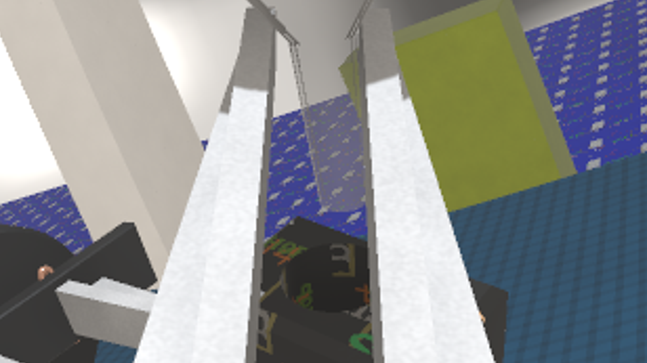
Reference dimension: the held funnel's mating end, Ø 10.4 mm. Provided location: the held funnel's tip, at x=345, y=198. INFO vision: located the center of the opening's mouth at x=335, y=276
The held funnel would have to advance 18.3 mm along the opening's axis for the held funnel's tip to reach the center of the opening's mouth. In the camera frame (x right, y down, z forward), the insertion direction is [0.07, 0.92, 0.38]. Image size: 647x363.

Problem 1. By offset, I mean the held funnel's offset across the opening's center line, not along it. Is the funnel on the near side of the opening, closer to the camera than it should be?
Yes

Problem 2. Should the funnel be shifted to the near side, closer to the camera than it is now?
No

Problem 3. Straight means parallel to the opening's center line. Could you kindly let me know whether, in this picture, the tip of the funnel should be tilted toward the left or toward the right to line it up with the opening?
The tip should be tilted toward the left.

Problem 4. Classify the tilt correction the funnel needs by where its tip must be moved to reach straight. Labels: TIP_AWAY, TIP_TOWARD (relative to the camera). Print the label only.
TIP_AWAY

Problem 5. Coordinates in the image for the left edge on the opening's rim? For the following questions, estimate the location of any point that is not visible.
x=280, y=279

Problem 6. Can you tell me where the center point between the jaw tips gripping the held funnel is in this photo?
x=317, y=27

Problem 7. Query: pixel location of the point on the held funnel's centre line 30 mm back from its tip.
x=321, y=30

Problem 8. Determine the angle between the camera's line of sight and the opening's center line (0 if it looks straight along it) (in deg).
51°

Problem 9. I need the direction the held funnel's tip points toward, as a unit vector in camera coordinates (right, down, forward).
[0.14, 0.93, 0.33]

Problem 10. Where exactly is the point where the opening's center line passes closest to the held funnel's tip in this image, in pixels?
x=330, y=191

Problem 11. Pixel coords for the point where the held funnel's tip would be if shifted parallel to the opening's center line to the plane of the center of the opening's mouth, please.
x=349, y=284

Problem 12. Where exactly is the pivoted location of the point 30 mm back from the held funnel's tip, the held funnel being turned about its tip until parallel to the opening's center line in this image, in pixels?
x=336, y=33
